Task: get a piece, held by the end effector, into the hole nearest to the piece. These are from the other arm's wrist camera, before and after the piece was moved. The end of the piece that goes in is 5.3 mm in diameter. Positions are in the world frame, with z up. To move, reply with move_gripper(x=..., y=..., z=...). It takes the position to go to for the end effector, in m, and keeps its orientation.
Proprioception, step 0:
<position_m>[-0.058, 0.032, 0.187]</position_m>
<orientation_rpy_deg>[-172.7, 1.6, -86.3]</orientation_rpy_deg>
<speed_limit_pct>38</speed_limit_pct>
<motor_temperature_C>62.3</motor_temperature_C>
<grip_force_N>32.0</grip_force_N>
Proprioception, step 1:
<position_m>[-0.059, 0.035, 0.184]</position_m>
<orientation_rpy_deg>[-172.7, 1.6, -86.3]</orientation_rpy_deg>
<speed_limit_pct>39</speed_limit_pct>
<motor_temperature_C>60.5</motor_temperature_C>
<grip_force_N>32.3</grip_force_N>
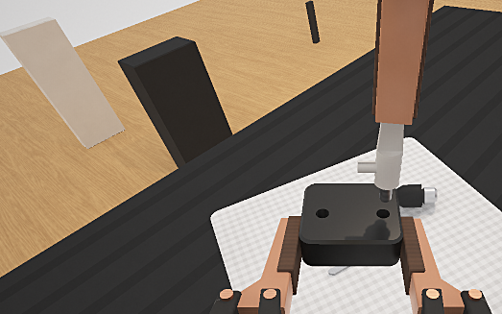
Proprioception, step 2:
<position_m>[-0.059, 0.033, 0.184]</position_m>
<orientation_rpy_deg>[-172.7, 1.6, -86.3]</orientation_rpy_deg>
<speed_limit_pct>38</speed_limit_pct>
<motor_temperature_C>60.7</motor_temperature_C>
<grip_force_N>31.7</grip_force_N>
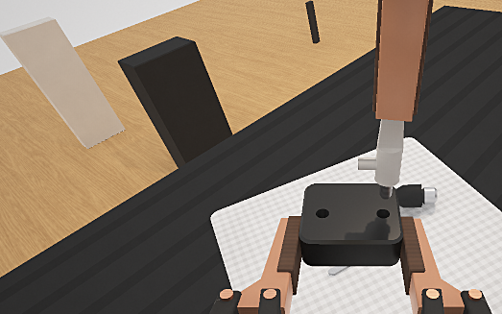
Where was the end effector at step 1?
[-0.059, 0.035, 0.184]

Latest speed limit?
38%
